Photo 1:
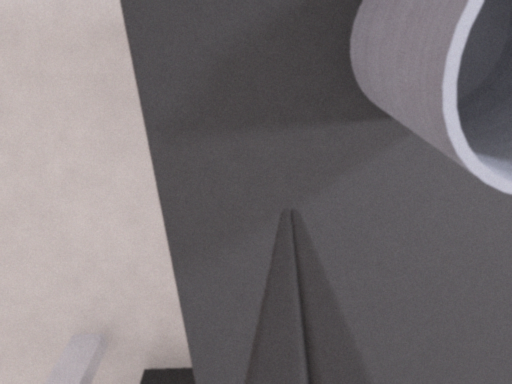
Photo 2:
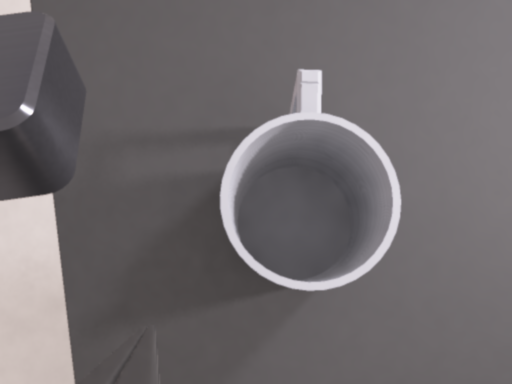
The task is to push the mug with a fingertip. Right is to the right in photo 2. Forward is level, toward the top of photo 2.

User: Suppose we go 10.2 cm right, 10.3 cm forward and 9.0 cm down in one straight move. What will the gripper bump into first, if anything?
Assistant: The mug
